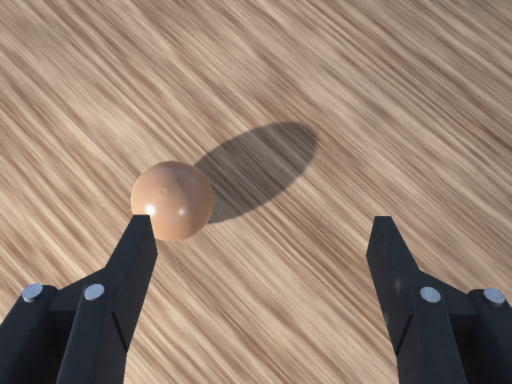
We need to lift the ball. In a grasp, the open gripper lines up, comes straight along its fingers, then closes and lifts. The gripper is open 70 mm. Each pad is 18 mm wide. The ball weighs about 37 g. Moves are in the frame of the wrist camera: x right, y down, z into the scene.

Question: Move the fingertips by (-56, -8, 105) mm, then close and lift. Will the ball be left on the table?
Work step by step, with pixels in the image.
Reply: Open fingertips: (105, 201) and (223, 202)
Their height above the table: 31 mm
Way in: clear.
The fingers overlap it by 19 mm from their tips.
Width at the pads: 46 mm
Once gripped, the pads press on it about 10° from head-on.
Weight: about 37 g
Center of mass: (173, 200)
The pads can hold that.
Answer: No.

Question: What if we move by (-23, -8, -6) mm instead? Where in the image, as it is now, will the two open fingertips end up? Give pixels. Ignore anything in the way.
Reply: (75, 210) and (301, 211)

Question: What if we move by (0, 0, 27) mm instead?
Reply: (171, 227) and (349, 229)

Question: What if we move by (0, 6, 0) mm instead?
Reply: (154, 253) and (369, 254)

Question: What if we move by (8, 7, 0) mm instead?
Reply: (177, 257) and (393, 258)
